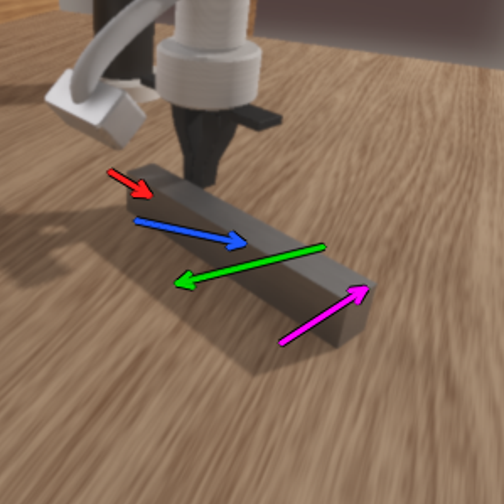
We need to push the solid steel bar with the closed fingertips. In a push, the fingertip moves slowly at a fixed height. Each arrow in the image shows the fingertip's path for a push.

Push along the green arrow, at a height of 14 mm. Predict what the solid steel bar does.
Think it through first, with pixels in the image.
The push goes from (323, 246) to (178, 283).
In the image, it goes mostly left.
The center of mass is at (229, 240).
The push's line passes below the center of mass.
Pushing left, below the center of mass, turns it clockwise.
Answer: It slides, and turns clockwise by about 45° (seen from above).
